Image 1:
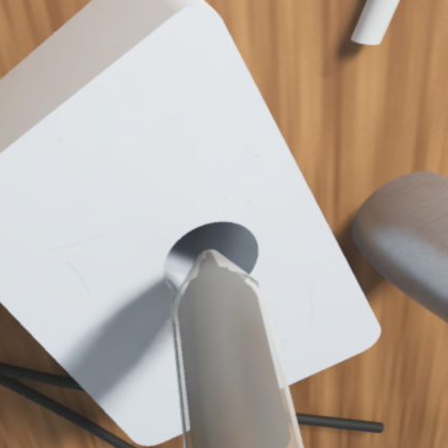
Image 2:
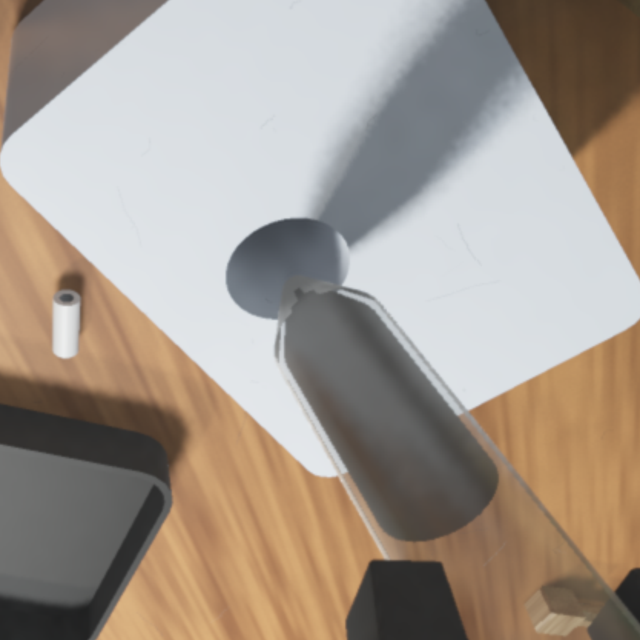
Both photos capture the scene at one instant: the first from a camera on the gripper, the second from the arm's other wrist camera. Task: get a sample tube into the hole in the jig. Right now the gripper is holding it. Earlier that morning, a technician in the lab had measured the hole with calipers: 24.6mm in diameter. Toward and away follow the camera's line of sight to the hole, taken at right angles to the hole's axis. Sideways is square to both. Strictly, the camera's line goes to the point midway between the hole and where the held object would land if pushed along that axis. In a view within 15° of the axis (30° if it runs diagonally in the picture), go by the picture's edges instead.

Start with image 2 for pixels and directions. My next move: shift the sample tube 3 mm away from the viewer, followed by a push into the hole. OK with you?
Not yet. That move goes the wrong way. Swing the sample tube's tail end 9 degrees to the left and 3 degrees away from the viewer, pivoting on its tip. Shift the sample tube 3 mm toward the viewer. Then guide it straight in.
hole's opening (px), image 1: [210, 262]
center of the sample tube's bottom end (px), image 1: [208, 257]
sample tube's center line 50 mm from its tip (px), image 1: [232, 398]
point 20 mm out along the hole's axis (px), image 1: [232, 305]
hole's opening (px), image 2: [287, 271]
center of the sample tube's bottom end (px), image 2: [295, 287]
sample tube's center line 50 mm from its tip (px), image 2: [403, 446]
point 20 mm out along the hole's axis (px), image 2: [307, 334]
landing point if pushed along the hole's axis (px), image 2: [293, 281]
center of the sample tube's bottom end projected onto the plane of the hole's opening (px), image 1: [206, 253]
